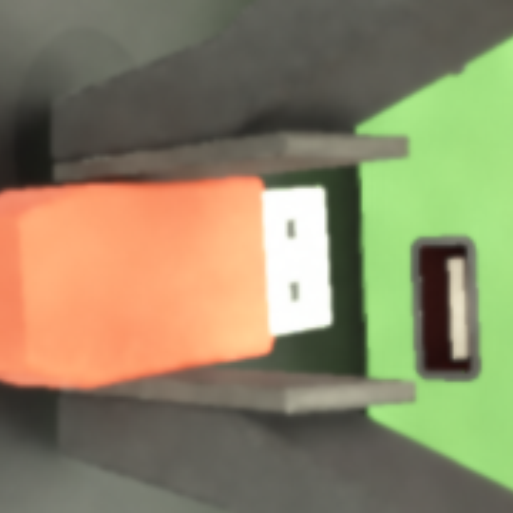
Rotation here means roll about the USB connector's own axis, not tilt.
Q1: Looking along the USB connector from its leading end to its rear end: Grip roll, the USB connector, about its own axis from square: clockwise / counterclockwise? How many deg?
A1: 0 deg
